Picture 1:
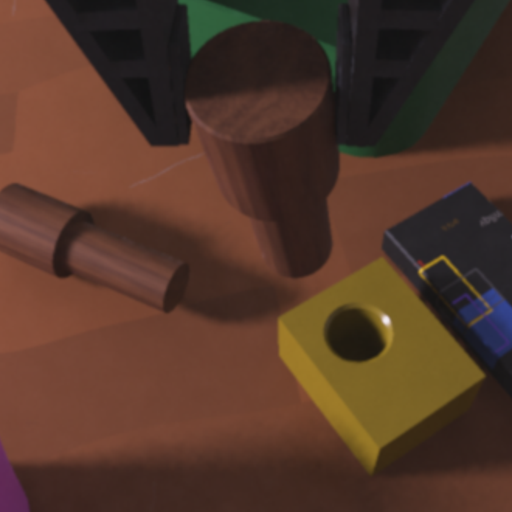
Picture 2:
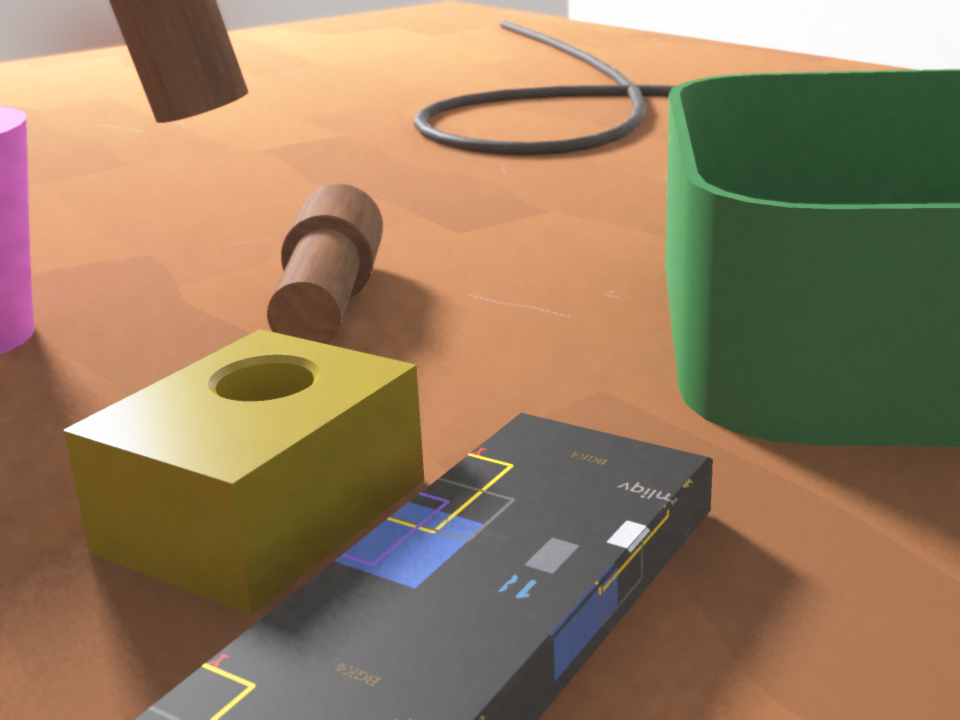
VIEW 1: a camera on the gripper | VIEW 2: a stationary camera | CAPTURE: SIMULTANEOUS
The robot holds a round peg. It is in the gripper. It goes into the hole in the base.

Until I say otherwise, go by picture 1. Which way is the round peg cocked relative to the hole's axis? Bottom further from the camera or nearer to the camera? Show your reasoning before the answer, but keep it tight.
If it were straight, the round peg would be seen about 35° from end-on
It's seen about 23° from end-on
Its rear end leans 35 - 23 = 12° nearer to the camera, so its bottom points further from the camera
Answer: further
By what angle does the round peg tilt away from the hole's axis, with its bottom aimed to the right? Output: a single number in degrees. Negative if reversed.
+5
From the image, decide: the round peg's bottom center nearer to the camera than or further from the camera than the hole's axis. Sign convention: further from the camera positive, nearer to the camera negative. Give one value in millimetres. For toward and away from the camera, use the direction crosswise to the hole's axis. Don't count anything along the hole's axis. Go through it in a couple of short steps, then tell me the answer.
Picture 1: bottom at [296, 244], hole at [358, 332]
Picture 2: bottom at [202, 106], hole at [264, 377]
Let g be the gap along the axis, d the offset away from picture 1's camera, and s the offset to the right in picture 1
s ≈ -16.9 mm
In picture 1 it looks 17.2 mm out along the axis: 0.48 g + 0.87 d + 0.07 s = 17.2
In picture 2 it looks 46.2 mm out along the axis: 0.91 g + 0.04 d - 0.4 s = 46.2
Solving: g = 43.5 mm, d = -2.9 mm
Answer: -2.9
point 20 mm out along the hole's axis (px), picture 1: [364, 294]
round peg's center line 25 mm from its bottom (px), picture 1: [284, 195]
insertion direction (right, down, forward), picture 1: [-0.02, 0.53, 0.85]
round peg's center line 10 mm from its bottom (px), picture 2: [180, 47]
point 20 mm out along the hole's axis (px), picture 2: [250, 266]
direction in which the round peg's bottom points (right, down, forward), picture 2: [0.27, 0.88, 0.38]
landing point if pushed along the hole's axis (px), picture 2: [234, 343]
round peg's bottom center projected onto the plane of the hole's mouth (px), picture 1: [295, 336]
